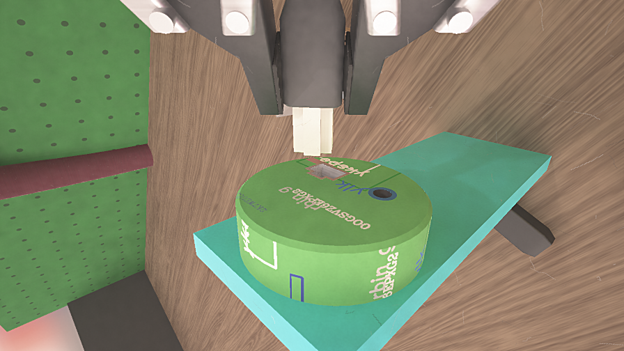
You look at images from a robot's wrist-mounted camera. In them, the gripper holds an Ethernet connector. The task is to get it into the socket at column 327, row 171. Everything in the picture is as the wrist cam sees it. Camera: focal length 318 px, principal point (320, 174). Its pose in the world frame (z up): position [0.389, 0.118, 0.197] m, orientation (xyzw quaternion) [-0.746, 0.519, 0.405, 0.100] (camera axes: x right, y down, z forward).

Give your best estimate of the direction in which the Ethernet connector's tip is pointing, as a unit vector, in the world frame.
[-0.99, -0.12, -0.05]
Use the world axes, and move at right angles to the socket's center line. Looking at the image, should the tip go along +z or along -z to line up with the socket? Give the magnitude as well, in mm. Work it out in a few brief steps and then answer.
Move right ≈ 4.8 mm, along [0.11, -0.71, -0.70]
Move farther from the camera ≈ 8.3 mm, along [-0.11, 0.69, -0.71]
z: 4.8 × -0.7 + 8.3 × -0.71 = -9.3 mm
So: 9.3 mm -z
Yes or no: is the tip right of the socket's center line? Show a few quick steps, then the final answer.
Tip at (313, 149), socket at (327, 171)
Gap along the axis ≈ 11.0 mm
Pushed straight in, it lands at (313, 180)
Its miss has a component of 13.9 px left
Scale that way ≈ 2.93 px/mm
Offset = 13.9 / 2.93 = 4.7 mm
So: No
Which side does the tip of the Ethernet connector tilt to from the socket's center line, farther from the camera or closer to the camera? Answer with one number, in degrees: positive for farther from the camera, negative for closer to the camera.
3
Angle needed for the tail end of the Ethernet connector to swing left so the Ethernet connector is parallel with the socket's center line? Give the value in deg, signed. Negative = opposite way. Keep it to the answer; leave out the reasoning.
-1
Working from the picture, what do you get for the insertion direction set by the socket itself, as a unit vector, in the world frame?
[-0.99, -0.15, 0.00]
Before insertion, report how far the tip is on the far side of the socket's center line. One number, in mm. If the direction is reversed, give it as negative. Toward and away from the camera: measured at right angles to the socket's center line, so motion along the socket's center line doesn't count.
-8.3
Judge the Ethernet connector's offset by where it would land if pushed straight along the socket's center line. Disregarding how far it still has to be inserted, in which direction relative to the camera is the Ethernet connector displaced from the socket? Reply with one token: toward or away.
toward
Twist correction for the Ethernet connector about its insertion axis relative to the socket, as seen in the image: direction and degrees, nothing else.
clockwise 40°
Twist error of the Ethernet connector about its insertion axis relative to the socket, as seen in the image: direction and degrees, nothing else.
counterclockwise 40°
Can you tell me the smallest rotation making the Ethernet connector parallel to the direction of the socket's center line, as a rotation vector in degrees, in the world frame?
[0, 3, 2]
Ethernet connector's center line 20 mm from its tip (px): (313, 84)
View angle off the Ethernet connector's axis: 67 degrees
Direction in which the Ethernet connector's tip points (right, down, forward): [-0.01, 0.89, 0.46]
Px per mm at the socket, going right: 2.8
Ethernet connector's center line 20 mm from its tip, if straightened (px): (314, 83)
